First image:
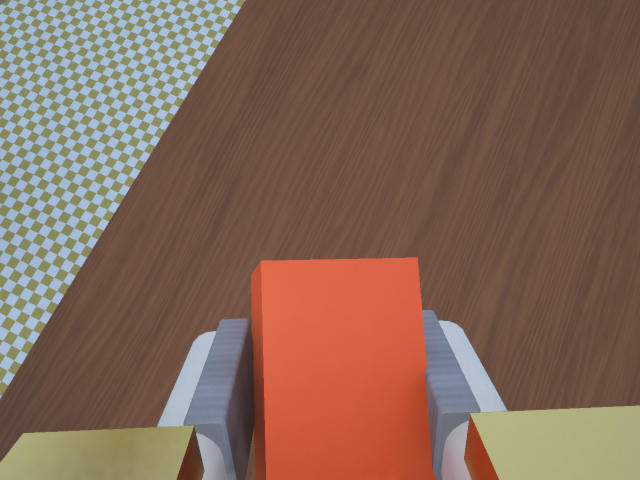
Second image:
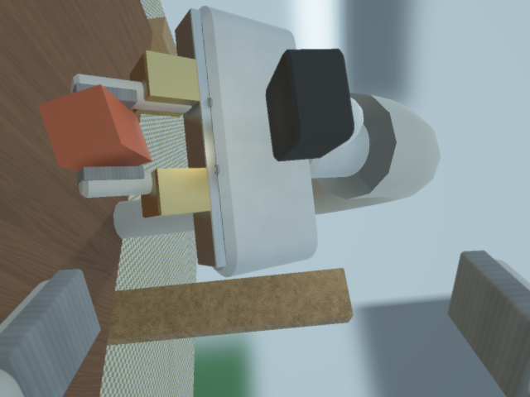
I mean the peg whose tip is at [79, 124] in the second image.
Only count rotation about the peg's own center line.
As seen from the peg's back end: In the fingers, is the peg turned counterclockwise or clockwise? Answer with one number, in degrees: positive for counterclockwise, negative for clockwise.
-14

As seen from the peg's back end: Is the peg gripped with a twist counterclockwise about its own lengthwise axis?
no
